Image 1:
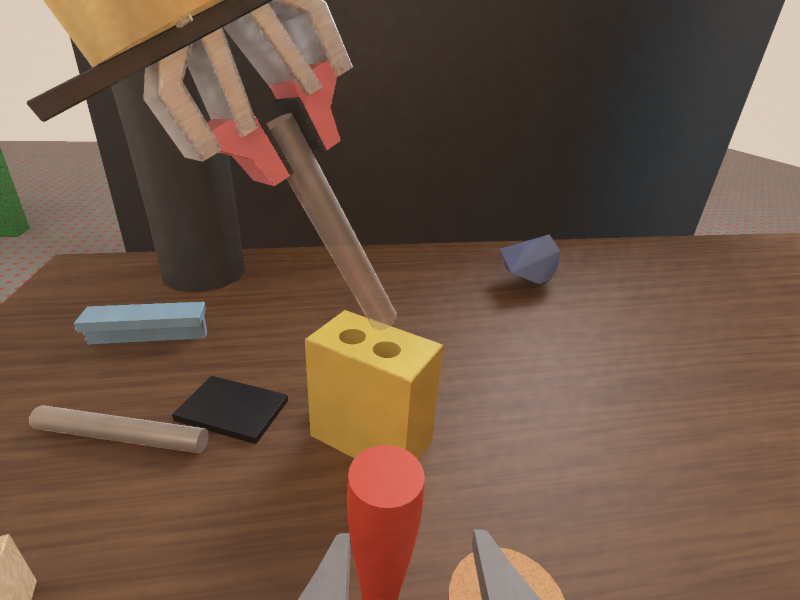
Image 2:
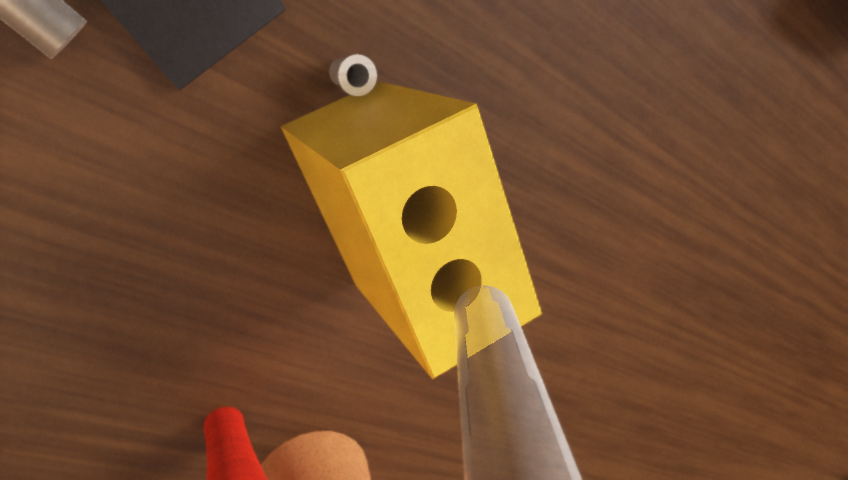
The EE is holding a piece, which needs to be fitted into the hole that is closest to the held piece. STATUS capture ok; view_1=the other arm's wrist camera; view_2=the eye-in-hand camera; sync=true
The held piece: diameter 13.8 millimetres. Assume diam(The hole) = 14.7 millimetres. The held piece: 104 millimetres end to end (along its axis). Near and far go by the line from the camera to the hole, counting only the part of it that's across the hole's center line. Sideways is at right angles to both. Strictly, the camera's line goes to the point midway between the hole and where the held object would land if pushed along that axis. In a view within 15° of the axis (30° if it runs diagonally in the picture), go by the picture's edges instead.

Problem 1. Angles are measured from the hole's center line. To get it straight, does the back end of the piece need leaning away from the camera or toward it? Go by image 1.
Away from the camera
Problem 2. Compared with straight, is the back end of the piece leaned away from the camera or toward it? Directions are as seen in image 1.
Toward the camera
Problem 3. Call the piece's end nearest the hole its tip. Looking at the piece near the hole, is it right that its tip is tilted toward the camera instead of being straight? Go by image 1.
No
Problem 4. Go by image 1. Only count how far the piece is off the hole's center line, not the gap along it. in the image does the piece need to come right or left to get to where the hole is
right
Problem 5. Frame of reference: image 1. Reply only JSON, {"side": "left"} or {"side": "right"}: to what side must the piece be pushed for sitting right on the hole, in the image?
{"side": "right"}
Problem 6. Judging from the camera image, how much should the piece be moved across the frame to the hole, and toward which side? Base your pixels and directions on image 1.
1.7 mm toward the right
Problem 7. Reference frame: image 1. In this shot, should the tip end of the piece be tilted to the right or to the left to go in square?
It should be tilted to the left.
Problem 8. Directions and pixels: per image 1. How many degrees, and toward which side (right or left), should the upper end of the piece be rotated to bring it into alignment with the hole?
24° to the right
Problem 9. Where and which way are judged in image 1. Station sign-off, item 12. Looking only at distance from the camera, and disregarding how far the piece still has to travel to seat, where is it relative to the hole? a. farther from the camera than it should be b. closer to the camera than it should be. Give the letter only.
b
